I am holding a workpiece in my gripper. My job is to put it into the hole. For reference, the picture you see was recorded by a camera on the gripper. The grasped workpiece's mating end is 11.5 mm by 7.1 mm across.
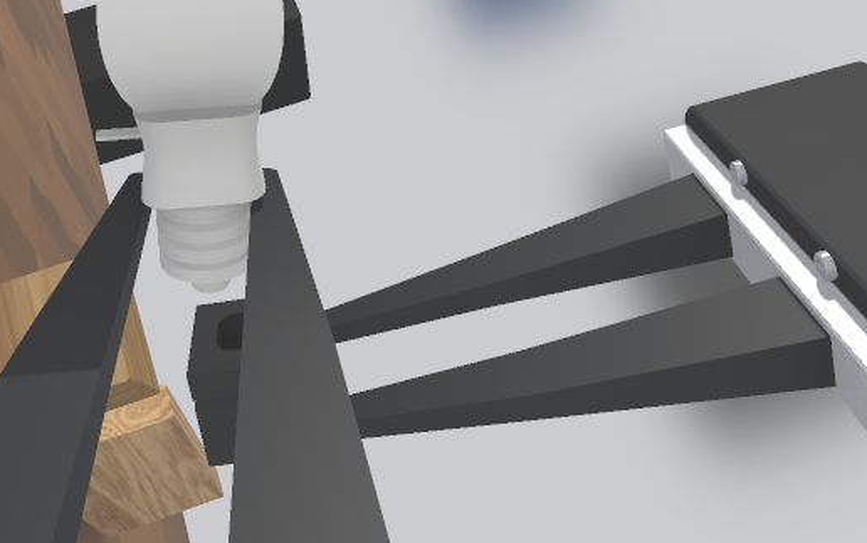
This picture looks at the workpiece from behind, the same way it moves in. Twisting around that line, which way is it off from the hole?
Counterclockwise.

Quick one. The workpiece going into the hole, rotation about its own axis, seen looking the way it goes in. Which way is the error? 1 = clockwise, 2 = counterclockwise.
2

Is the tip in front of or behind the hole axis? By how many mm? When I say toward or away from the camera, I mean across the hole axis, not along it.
In front, 5.4 mm

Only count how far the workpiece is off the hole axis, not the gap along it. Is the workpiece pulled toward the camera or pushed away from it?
pulled

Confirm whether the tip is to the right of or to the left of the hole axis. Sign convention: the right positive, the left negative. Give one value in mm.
-2.3

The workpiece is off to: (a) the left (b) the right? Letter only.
a

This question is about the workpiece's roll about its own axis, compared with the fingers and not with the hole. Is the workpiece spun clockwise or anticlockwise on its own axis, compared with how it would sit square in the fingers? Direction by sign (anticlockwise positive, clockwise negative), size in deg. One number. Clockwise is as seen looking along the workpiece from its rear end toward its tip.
6

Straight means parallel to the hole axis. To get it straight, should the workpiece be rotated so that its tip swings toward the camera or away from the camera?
Toward the camera

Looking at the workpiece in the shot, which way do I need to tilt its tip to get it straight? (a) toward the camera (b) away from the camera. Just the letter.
a

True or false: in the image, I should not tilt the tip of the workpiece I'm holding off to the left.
True

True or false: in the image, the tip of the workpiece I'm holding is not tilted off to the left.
False
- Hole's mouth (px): (235,331)
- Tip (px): (210,275)
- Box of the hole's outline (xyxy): [216, 313, 254, 350]
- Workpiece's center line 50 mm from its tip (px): (191,16)
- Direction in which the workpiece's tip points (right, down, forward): [0.03, 0.92, 0.40]
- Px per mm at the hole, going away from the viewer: 3.0
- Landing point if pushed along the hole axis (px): (227,350)
